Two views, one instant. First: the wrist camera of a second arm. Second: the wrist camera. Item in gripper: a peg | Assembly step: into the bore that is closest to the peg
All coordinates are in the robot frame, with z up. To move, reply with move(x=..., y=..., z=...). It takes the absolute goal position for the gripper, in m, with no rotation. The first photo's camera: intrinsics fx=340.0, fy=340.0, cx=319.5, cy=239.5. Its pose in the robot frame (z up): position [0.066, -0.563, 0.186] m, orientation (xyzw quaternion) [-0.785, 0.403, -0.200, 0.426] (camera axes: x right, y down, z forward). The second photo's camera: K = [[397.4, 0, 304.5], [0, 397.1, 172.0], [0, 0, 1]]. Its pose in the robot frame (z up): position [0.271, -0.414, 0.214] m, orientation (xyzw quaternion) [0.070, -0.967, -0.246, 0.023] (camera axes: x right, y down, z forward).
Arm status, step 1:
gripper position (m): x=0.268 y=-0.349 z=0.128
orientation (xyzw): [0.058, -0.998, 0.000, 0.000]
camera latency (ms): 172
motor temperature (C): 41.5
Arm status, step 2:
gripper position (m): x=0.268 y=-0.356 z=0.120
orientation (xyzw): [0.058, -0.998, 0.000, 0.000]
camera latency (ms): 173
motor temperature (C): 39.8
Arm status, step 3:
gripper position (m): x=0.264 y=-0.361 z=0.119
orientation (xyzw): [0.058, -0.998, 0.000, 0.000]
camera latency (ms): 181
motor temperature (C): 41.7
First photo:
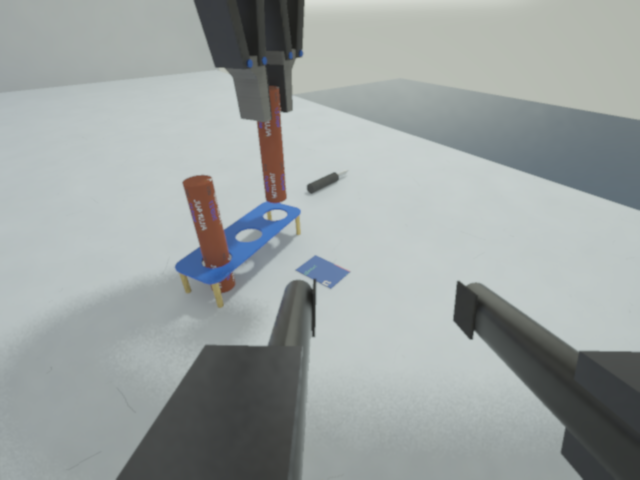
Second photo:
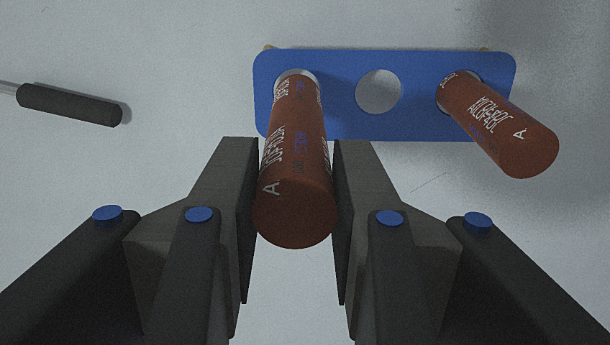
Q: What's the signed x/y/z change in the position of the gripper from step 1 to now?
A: x=-0.004 y=-0.012 z=-0.009

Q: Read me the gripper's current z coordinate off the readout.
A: 0.119 m

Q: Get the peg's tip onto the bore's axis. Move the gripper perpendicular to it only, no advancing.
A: move(x=0.264, y=-0.357, z=0.119)
